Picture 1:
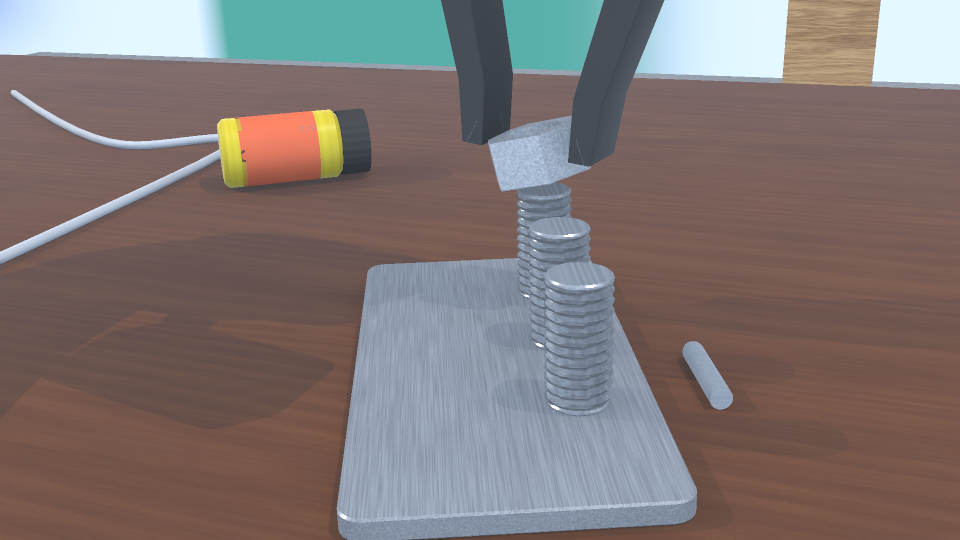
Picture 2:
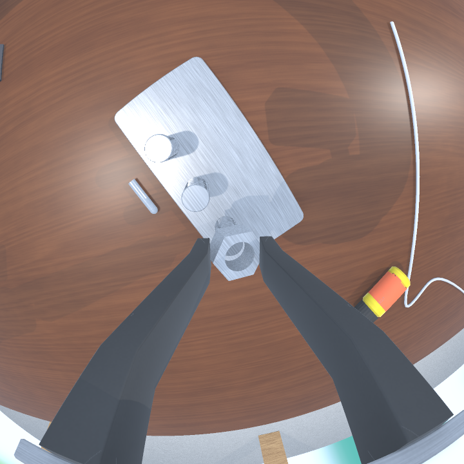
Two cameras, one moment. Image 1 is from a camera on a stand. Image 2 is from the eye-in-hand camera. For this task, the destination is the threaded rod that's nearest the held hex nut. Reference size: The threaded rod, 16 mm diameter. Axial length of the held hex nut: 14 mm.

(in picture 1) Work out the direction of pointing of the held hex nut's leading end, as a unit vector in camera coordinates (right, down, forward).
[0.25, 0.94, 0.24]
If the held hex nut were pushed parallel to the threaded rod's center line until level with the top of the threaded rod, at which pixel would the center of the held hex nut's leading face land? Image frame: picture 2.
(230, 244)
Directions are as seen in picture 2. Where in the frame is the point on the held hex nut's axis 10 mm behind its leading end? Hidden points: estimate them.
(237, 254)
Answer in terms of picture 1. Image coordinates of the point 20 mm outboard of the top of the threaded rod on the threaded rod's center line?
(543, 119)
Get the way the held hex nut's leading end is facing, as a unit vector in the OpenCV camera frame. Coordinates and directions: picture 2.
[-0.35, -0.31, 0.88]
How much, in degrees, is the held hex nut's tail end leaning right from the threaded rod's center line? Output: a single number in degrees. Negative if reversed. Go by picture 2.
14
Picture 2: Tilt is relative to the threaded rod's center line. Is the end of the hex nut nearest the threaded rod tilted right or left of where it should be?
left
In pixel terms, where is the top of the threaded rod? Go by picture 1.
(543, 188)
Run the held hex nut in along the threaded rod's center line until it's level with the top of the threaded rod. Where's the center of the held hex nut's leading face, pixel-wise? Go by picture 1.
(543, 188)
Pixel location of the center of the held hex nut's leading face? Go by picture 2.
(231, 247)
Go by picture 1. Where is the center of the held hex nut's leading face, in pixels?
(543, 176)
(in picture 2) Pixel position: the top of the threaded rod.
(230, 244)
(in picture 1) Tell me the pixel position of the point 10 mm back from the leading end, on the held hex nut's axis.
(535, 141)
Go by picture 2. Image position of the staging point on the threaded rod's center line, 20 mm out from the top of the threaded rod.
(234, 260)
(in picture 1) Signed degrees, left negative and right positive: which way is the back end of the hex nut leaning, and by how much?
-13°
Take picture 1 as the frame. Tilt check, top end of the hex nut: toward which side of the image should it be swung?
Right
